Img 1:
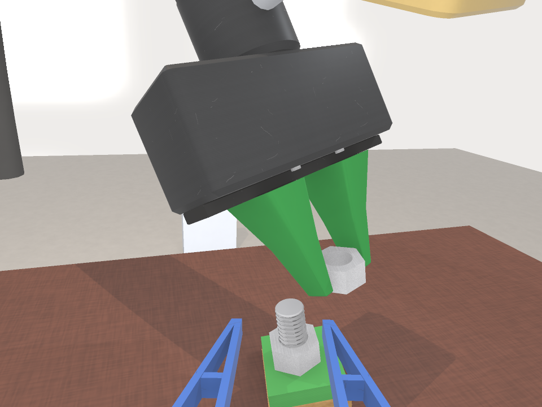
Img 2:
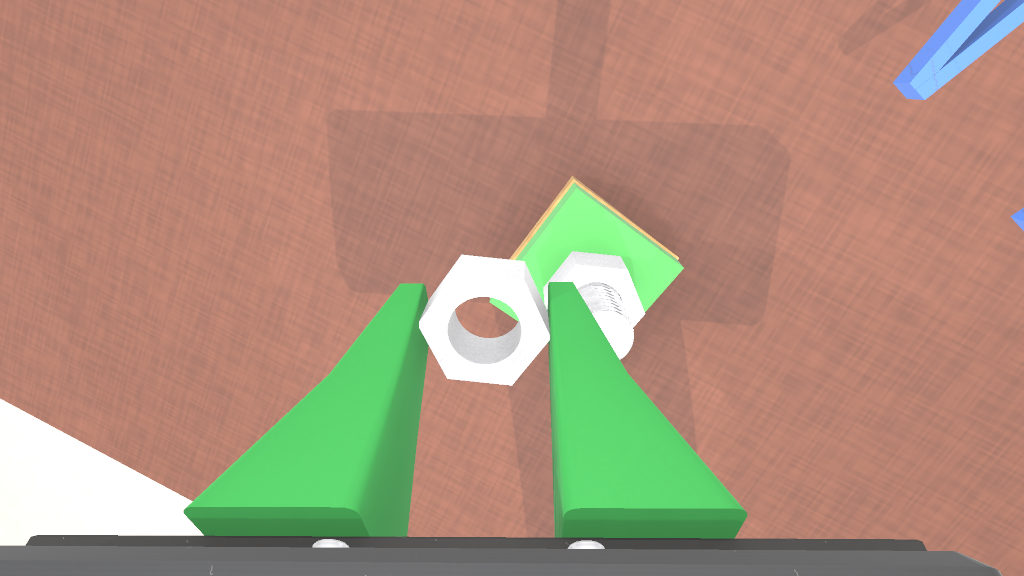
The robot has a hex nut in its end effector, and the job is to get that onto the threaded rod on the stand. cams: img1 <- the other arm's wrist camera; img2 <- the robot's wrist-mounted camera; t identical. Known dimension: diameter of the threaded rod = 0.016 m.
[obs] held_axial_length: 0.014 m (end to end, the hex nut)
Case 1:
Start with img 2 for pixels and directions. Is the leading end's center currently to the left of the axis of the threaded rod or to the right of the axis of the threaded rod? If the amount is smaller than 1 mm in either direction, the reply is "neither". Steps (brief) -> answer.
Leading end at (488, 307), threaded rod at (604, 338)
Gap along the axis ≈ 5.7 mm
Pushed straight on, it lands at (489, 299)
Its miss has a component of 110.3 px left
Scale that way ≈ 3.94 px/mm
Offset = 110.3 / 3.94 = 28.0 mm
So: left

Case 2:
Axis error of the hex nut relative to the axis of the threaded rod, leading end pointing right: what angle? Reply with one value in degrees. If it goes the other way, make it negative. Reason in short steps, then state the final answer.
Leading end at (488, 307)
10 mm back along its center line: (485, 324)
If it were straight, that would be at (485, 324)
The difference has a component of 0.0 px left
At about 4.41 px/mm, that's 0.0 / 4.41 = 0.0 mm
Its rear end leans asin(0.0 / 10) = 0° that way
So: 0

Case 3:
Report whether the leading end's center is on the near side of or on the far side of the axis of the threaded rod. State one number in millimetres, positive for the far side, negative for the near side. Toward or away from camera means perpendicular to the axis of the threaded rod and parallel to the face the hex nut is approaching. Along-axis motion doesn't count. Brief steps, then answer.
Img 2: leading end at (488, 307), threaded rod at (604, 338)
Img 1: leading end at (338, 279), threaded rod at (289, 306)
Let g be the gap along the axis, d the offset away from img 2's camera, and s the offset to the right in img 2
s ≈ -28.0 mm
In img 2 it looks -14.8 mm out along the axis: 0.44 g + 0.87 d + 0.19 s = -14.8
In img 1 it looks 10.9 mm out along the axis: 0.8 g + 0.41 d - 0.43 s = 10.9
Solving: g = 5.6 mm, d = -13.7 mm
So: -13.7
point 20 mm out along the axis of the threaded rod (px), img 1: (284, 274)
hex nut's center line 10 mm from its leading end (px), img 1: (337, 264)
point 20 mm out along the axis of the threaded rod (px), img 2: (615, 377)
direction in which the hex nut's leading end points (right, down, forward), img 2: [0.03, -0.35, 0.94]
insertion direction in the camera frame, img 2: [0.03, -0.34, 0.94]
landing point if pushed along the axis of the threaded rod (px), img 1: (339, 288)

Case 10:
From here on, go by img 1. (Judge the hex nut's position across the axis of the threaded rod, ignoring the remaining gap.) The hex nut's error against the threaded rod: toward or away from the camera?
Away

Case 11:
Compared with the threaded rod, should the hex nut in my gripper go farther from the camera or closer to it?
It should go closer to the camera.

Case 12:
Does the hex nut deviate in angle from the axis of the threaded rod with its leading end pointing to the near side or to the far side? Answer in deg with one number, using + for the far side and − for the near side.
0

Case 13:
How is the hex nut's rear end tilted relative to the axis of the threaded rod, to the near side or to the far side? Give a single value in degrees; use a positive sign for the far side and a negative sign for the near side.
0
